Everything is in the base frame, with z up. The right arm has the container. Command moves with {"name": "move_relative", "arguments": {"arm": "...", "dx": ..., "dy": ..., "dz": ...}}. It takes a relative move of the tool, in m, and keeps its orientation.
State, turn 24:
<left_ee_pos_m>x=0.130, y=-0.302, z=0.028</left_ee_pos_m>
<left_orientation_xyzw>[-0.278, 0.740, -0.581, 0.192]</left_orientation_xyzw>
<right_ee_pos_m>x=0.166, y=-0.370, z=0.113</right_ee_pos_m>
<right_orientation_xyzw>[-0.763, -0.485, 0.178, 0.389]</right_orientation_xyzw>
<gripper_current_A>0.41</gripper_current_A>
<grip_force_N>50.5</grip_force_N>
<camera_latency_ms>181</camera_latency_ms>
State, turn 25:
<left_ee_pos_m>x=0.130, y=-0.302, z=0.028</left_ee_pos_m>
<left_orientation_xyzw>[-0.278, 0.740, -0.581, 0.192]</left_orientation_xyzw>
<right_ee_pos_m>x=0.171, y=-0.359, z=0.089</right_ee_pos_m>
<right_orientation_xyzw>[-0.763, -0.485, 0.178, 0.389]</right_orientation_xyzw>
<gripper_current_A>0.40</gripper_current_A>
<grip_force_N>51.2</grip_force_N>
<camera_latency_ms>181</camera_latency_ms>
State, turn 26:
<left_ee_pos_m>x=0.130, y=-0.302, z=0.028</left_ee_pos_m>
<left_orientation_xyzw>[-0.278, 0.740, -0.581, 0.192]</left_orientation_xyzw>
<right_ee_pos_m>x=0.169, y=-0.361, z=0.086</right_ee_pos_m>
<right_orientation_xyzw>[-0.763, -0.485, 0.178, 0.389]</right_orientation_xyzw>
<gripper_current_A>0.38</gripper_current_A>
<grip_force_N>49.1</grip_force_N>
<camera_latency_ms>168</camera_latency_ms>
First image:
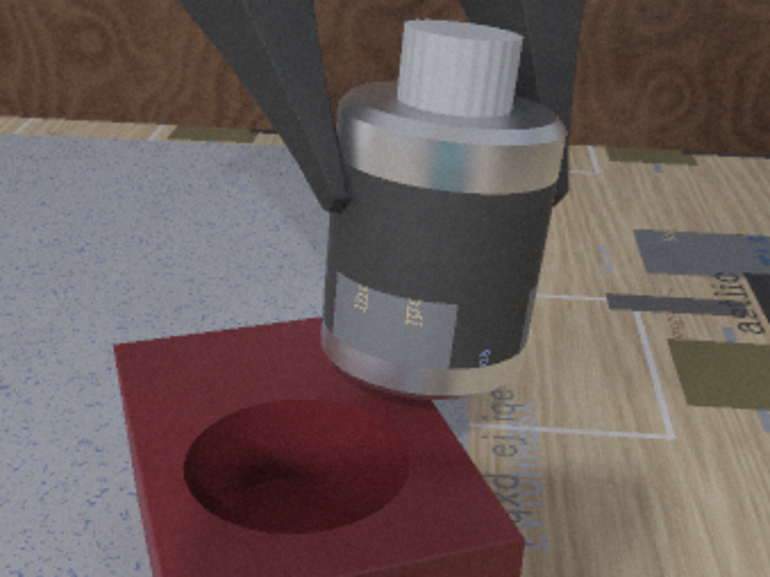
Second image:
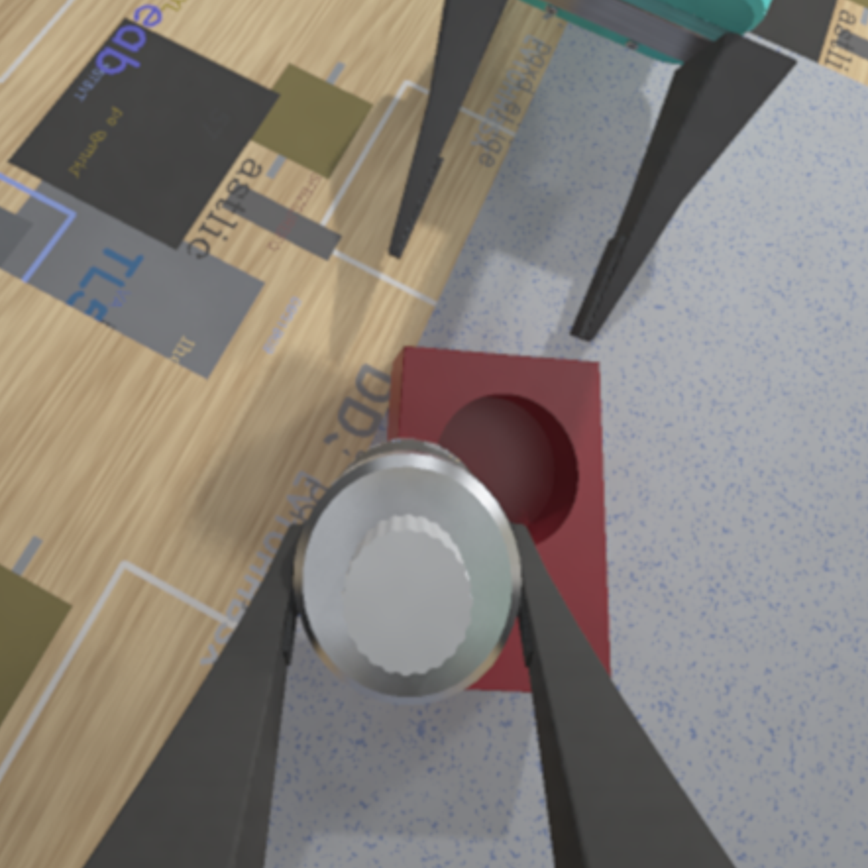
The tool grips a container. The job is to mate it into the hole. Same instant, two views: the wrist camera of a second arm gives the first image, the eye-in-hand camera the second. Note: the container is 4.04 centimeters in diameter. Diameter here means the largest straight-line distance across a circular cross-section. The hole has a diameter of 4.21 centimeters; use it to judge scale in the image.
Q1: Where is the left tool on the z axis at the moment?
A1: 0.028 m
